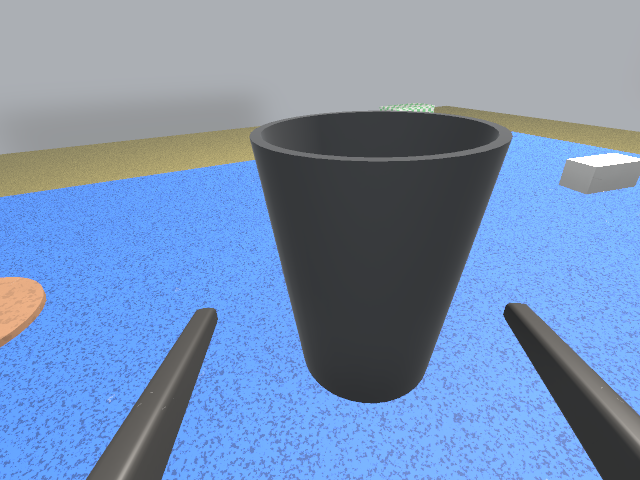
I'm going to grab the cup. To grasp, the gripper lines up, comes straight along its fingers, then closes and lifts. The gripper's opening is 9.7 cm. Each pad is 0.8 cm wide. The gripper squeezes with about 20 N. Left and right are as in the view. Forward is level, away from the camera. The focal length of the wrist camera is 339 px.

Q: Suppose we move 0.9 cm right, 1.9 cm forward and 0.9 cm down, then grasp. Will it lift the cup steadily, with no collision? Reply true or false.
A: true

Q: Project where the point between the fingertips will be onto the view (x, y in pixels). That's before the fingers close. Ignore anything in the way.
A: (375, 298)

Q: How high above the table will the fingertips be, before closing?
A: 4.0 cm

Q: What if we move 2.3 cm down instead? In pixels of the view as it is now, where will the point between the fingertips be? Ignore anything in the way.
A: (357, 361)

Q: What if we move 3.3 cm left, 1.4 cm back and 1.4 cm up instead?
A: (251, 308)
